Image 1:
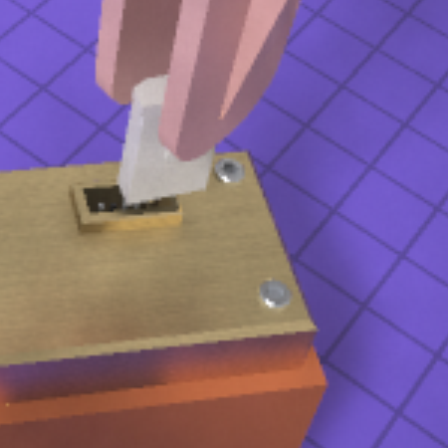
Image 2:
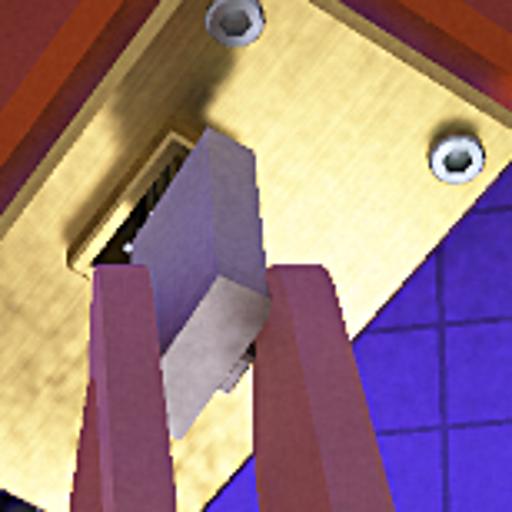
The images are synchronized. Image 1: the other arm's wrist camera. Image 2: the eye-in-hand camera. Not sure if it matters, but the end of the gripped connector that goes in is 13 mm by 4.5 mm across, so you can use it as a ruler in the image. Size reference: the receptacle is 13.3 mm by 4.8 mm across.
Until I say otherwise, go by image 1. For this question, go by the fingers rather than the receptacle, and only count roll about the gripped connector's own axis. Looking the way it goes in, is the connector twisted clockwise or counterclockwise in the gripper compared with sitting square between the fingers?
It's twisted clockwise in the gripper.
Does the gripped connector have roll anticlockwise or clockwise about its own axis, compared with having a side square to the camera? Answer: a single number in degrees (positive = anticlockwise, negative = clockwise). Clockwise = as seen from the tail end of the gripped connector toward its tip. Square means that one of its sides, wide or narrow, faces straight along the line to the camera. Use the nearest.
+30
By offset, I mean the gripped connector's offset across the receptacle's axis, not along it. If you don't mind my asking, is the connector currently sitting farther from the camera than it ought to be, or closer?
farther
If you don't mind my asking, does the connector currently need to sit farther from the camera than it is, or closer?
closer
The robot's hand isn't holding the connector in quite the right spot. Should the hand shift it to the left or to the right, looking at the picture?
It should shift it to the left.
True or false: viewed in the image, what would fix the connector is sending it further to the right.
False
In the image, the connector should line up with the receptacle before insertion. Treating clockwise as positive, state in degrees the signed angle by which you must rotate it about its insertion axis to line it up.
+6°
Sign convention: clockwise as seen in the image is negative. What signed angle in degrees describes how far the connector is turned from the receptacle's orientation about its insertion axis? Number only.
6
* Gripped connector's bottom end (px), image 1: [161, 186]
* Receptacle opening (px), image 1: [127, 197]
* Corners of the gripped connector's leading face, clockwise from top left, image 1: [117, 183], [194, 167], [205, 190], [126, 206]
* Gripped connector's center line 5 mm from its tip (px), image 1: [165, 166]
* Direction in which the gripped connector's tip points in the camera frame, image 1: [-0.09, 0.76, 0.64]
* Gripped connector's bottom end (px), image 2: [192, 195]
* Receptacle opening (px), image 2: [154, 223]
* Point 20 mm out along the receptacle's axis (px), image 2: [161, 355]
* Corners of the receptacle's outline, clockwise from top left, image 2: [176, 153], [222, 181], [134, 290], [88, 265]
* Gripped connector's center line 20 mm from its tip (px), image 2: [198, 334]
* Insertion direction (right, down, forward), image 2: [-0.01, -0.50, 0.87]
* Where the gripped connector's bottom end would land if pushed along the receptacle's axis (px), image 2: [190, 182]
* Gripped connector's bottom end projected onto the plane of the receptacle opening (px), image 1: [158, 195]
